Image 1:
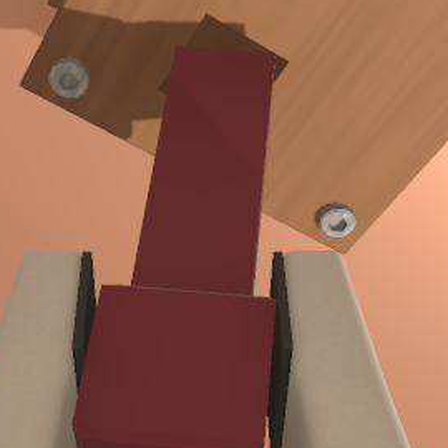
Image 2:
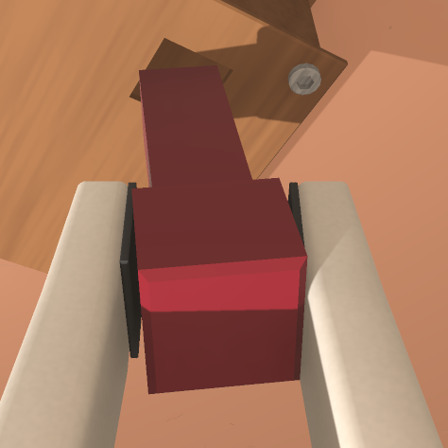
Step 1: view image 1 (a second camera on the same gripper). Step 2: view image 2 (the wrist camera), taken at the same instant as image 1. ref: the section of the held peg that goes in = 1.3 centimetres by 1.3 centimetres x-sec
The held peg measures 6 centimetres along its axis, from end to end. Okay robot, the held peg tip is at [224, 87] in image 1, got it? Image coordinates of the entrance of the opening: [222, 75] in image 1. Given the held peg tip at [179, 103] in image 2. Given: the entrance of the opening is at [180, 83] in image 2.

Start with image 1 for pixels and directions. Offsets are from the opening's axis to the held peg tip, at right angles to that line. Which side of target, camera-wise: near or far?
Near.
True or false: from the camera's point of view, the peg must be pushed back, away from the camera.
True
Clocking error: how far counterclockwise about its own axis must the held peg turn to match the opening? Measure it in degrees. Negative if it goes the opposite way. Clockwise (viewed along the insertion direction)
-30
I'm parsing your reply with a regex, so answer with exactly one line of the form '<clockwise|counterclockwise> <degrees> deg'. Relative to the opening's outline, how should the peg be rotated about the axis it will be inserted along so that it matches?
clockwise 30 deg
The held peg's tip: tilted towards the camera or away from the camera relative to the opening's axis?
Towards
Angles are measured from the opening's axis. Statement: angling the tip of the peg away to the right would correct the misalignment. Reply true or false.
false
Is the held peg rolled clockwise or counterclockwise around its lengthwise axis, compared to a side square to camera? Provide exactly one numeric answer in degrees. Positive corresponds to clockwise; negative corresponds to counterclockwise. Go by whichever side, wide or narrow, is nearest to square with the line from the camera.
-5
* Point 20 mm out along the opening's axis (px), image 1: [218, 155]
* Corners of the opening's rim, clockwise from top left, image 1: [206, 13], [289, 61], [237, 133], [157, 89]
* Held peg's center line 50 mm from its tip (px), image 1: [181, 398]
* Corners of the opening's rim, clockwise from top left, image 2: [164, 37], [233, 70], [195, 125], [129, 97]
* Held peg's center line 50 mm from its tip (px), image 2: [214, 278]
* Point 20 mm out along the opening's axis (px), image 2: [184, 158]
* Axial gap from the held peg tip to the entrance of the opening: 4.6 mm
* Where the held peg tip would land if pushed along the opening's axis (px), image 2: [178, 87]
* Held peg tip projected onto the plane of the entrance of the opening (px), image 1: [225, 71]
